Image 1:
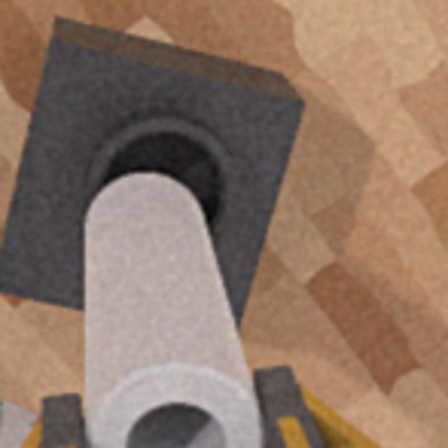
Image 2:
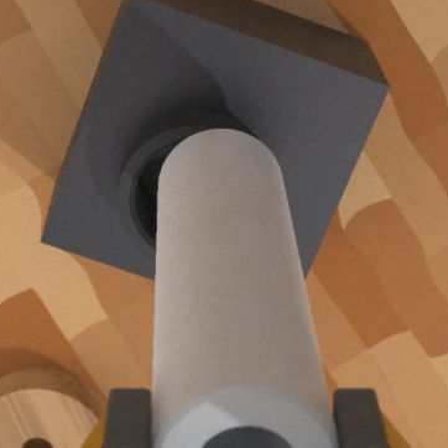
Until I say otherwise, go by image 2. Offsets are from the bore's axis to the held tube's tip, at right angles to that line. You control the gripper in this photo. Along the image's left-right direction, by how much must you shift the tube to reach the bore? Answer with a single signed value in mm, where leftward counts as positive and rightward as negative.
+5 mm
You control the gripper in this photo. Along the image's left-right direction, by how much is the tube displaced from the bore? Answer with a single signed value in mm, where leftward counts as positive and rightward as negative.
-5 mm
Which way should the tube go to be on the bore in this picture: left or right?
left
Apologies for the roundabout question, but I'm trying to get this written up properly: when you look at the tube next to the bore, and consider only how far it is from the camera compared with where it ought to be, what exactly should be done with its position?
Move it farther from the camera
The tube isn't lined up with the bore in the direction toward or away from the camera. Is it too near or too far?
Too near
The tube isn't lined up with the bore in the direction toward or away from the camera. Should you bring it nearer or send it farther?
Farther
